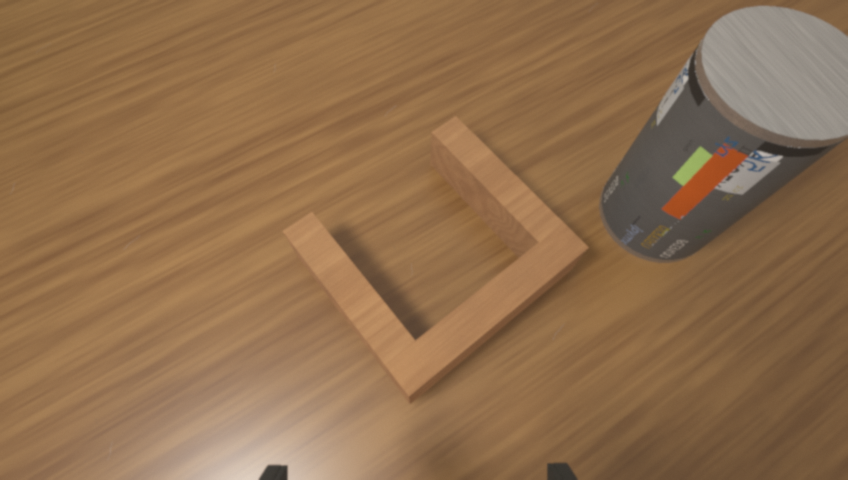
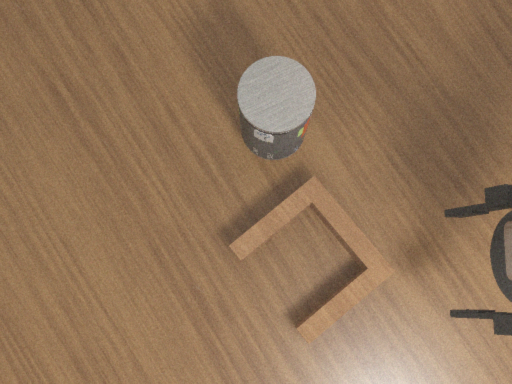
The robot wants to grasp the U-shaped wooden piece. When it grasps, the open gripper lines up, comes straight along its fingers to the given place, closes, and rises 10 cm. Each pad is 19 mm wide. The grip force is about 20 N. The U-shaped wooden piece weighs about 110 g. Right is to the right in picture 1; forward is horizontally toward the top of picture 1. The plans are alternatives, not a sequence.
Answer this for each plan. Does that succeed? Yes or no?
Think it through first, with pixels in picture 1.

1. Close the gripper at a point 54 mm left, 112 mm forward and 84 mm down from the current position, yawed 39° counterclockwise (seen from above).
Open fingertips: (257, 293) and (375, 210)
Their height above the table: 22 mm
Way in: clear.
The fingers overlap it by 18 mm from their tips.
Width at the pads: 17 mm
Once gripped, the pads press on it head-on.
Weight: about 110 g
Center of mass: (448, 268)
The pads can hold that.
Answer: Yes

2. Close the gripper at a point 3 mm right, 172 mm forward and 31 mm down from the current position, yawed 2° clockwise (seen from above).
Open fingertips: (348, 94) and (504, 99)
Their height above the table: 75 mm
Way in: clear.
Between the pads: nothing. They close 41 mm short of it.
Answer: No

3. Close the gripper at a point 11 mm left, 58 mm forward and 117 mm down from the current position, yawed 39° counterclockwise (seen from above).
Open fingertips: (342, 411) and (450, 322)
Their height above the table: -11 mm
Way in: a finger hits the U-shaped wooden piece at (487, 331).
Answer: No

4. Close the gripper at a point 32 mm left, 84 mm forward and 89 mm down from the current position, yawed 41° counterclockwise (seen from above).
Open fingertips: (298, 352) and (413, 259)
Their height above the table: 16 mm
Way in: clear.
The fingers overlap it by 24 mm from their tips.
Width at the pads: 18 mm
Once gripped, the pads press on it head-on.
Weight: about 110 g
Center of mass: (448, 268)
The pads can hold that.
Answer: Yes

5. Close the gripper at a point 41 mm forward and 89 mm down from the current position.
Open fingertips: (339, 389) and (495, 388)
Their height above the table: 17 mm
Way in: clear.
The fingers overlap it by 17 mm from their tips.
They meet a corner or a slope.
That's too steep for friction to hold.
Answer: No
